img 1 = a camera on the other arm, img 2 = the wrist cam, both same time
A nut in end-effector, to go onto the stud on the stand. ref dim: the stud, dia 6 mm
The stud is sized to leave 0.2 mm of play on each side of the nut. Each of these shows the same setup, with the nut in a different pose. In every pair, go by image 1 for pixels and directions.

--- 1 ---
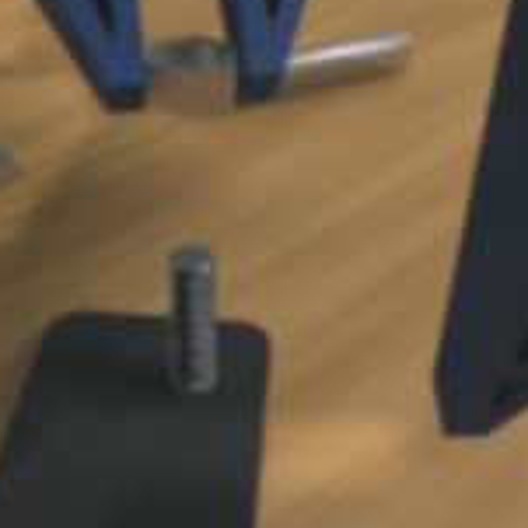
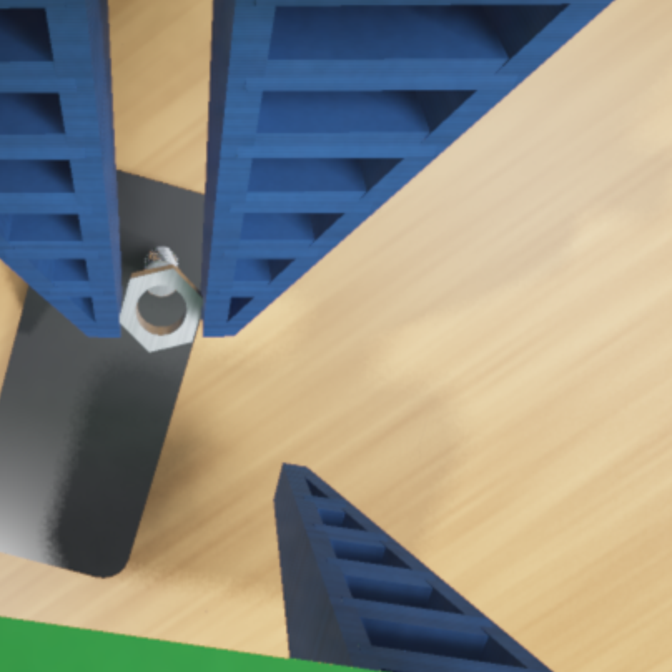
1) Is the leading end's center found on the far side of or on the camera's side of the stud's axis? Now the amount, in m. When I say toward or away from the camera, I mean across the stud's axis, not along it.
0.0000 m
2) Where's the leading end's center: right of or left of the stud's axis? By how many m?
0.0000 m
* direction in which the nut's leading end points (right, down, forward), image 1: [0.01, 0.78, 0.62]
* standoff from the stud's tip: 0.0205 m

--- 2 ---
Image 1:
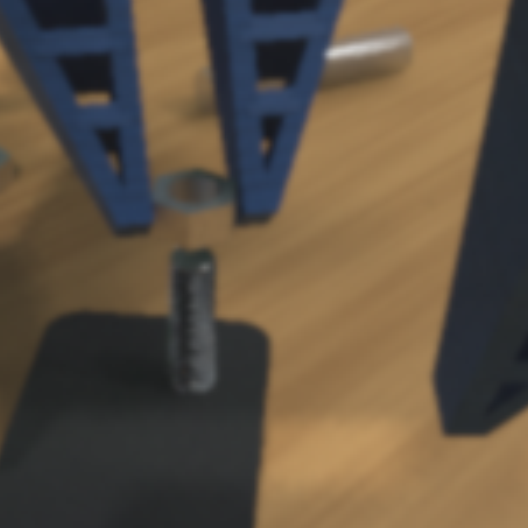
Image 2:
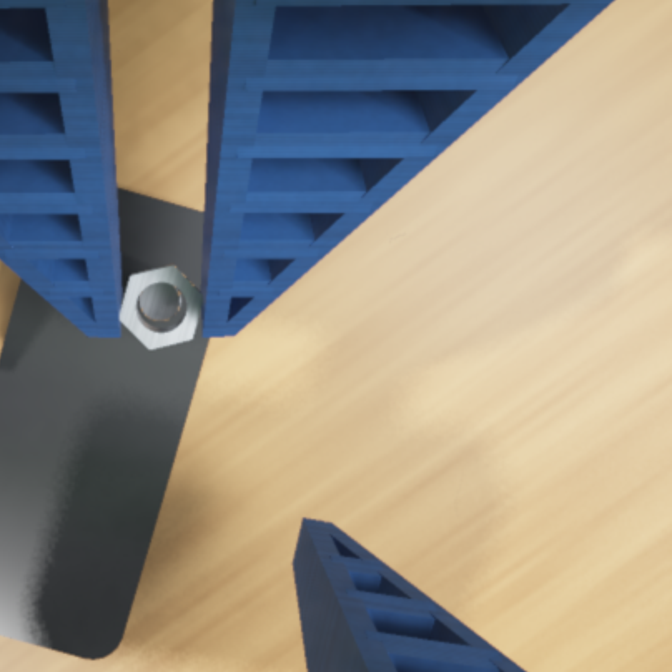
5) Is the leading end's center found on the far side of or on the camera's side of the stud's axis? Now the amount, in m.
0.0000 m
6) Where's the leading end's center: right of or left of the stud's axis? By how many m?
0.0002 m right
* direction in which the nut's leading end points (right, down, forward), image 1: [0.01, 0.78, 0.62]
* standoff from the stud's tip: 0.0041 m
